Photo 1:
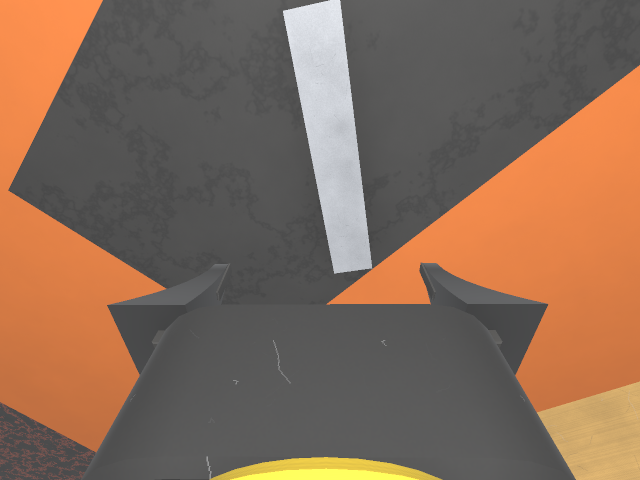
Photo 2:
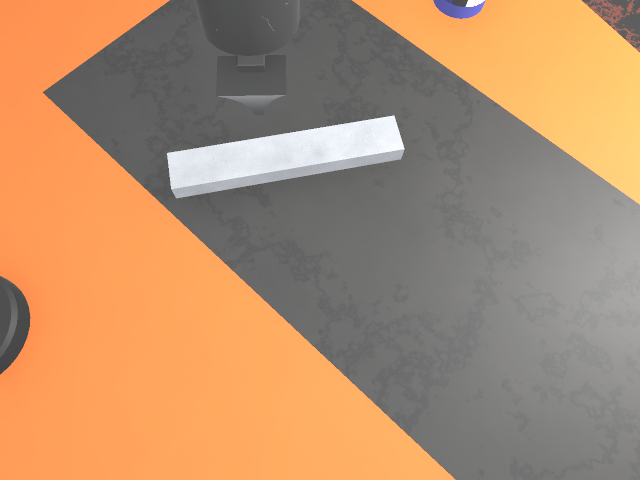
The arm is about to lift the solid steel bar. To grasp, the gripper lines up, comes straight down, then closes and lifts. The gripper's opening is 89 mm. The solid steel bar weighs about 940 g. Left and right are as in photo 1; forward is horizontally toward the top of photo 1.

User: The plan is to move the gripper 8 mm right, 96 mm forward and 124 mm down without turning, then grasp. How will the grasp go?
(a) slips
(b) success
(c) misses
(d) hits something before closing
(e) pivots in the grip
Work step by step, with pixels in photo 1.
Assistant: Open fingertips: [269, 37] and [406, 35]
Their height above the table: 6 mm
Way in: clear.
The fingers overlap it by 11 mm from their tips.
Width at the pads: 34 mm
Once gripped, the pads press on it about 5° from head-on.
Weight: about 940 g
Center of mass: [336, 161], 84 mm horizontally from the middle of where it's gripped
That's more twist than the pads can resist.
Answer: e

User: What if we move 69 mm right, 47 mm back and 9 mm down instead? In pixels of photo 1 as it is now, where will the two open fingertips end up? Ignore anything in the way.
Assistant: [366, 326] and [523, 326]

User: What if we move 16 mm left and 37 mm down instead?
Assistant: [219, 229] and [375, 228]
